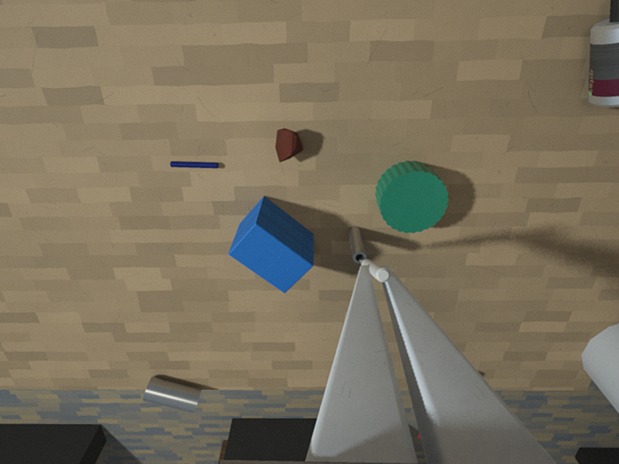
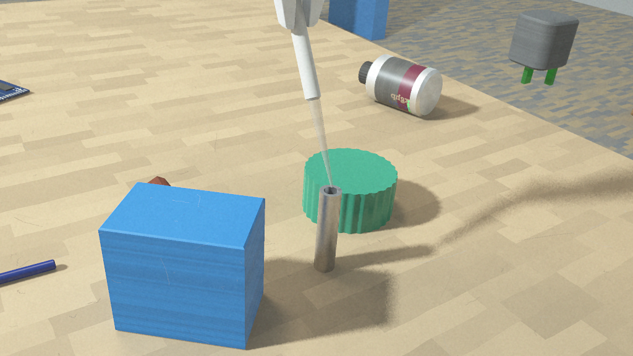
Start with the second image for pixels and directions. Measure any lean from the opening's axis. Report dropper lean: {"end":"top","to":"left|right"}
{"end":"top","to":"left"}
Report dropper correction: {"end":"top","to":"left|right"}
{"end":"top","to":"right"}
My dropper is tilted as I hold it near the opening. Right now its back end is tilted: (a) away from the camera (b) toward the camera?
a
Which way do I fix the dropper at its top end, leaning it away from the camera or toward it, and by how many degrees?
Toward the camera, 22.4°
